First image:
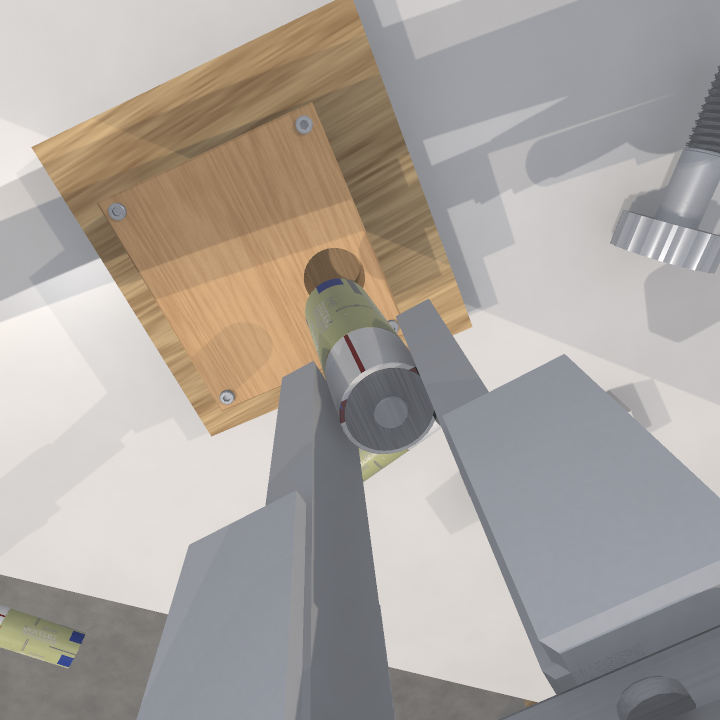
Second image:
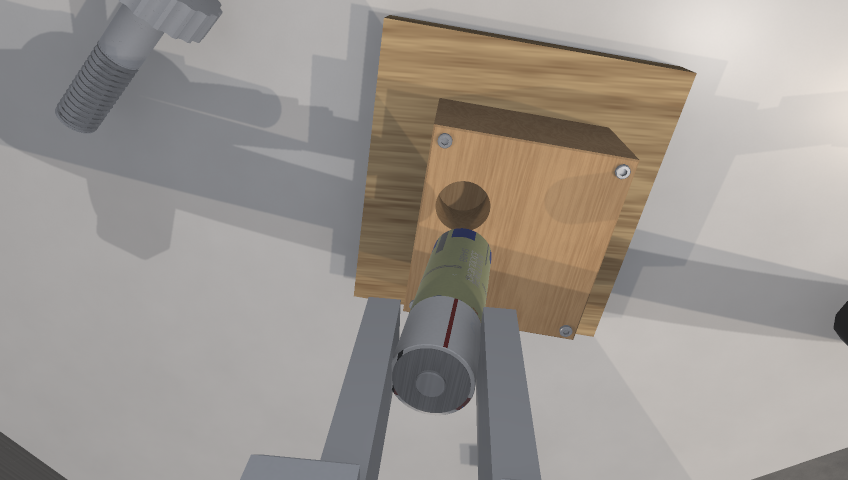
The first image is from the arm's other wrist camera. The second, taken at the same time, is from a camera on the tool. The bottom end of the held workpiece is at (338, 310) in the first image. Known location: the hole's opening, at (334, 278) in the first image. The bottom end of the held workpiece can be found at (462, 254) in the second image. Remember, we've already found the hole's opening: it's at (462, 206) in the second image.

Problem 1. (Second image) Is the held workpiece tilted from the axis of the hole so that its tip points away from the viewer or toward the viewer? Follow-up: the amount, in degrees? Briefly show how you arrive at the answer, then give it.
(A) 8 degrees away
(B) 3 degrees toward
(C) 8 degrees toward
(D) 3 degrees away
If it were straight, the held workpiece would be seen about 29° from end-on
It's seen about 26° from end-on
Its back end leans 29 - 26 = 3° toward the viewer, so its tip points away from the viewer
Answer: D
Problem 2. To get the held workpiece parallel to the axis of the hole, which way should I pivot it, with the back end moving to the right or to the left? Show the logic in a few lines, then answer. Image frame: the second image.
Tip at (462, 254)
50 mm back along its center line: (442, 334)
If it were straight, that would be at (461, 342)
The difference has a component of 18.6 px to the left
At about 3.69 px/mm, that's 18.6 / 3.69 = 5.0 mm
Its back end leans asin(5.0 / 50) = 6° that way, so its tip points to the right
Answer: Right
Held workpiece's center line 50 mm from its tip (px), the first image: (370, 372)
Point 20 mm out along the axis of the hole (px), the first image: (336, 293)
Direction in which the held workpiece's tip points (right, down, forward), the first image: [-0.19, -0.37, 0.91]
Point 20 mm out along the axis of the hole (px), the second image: (462, 227)
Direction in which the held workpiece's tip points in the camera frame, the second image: [0.17, -0.41, 0.89]
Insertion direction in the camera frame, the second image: [0.07, -0.46, 0.88]
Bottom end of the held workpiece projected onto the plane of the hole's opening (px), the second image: (462, 208)
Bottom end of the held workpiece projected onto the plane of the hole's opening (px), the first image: (333, 277)
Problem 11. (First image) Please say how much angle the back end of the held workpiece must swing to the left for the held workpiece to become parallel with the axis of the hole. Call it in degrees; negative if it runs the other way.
7
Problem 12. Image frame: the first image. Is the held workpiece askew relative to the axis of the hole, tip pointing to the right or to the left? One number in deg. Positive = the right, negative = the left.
-7
